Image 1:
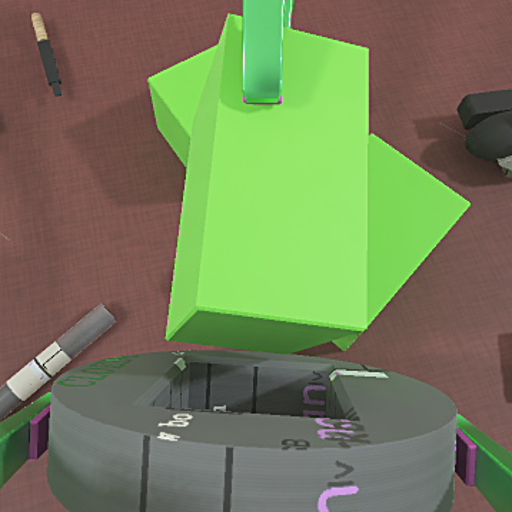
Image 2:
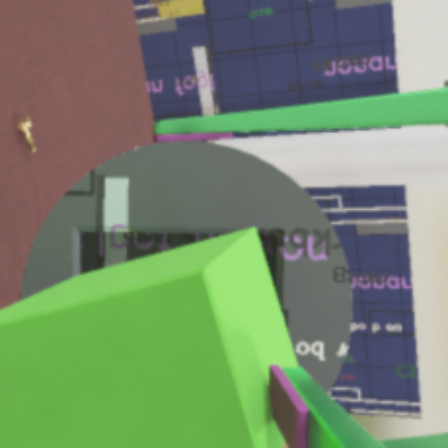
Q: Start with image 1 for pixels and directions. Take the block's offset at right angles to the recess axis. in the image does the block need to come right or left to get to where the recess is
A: right
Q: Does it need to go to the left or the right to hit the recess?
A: right
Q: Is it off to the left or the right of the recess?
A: left
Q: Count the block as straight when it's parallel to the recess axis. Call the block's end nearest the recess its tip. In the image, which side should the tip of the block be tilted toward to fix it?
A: Right
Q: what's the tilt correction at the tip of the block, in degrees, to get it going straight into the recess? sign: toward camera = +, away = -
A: -17°
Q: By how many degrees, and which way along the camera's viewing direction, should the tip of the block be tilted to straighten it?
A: 17° away from the camera
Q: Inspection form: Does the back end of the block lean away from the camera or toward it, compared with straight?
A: The back end leans 17° away from the camera.
